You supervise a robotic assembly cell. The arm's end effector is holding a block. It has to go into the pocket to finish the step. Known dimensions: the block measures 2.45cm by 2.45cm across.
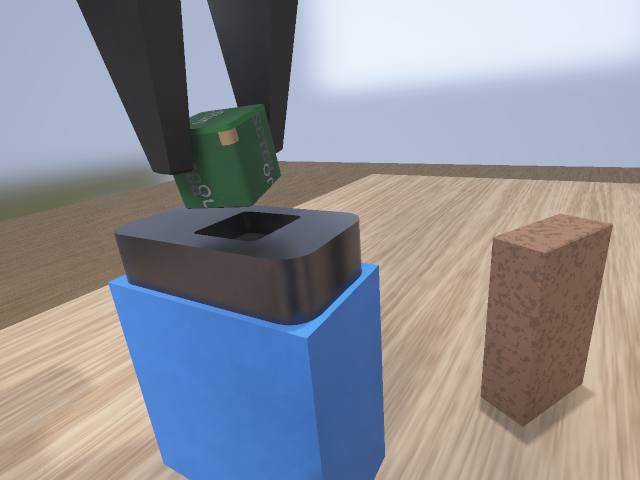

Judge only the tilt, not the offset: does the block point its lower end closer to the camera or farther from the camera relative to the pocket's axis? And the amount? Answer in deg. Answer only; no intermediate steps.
farther, 9°
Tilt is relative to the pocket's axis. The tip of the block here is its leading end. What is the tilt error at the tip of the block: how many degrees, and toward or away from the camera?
9° away from the camera
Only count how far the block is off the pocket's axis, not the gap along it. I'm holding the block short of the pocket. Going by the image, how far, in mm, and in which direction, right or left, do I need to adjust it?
2.5 mm, right
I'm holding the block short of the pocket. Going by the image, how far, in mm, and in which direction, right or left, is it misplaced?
2.5 mm, left
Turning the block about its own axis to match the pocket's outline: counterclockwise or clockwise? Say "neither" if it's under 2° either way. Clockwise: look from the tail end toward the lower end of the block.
clockwise
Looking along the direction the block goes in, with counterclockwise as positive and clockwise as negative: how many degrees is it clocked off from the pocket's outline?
12°
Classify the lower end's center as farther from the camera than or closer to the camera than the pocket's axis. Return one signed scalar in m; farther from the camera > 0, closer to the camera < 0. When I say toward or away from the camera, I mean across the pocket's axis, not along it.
0.0084
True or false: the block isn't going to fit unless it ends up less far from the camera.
True
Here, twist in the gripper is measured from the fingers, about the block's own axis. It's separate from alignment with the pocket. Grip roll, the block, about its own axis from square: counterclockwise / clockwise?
counterclockwise
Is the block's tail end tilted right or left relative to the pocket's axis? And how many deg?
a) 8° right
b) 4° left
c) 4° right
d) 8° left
d
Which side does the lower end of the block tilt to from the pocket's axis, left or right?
right
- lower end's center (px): (235, 191)
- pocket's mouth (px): (248, 224)
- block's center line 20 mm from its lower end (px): (216, 130)
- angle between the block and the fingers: 11°
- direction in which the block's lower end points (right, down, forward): [0.18, 0.85, 0.50]
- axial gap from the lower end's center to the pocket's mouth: 0.0093 m
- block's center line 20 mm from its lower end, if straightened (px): (225, 128)
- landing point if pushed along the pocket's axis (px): (240, 218)
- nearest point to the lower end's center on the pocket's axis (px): (244, 195)
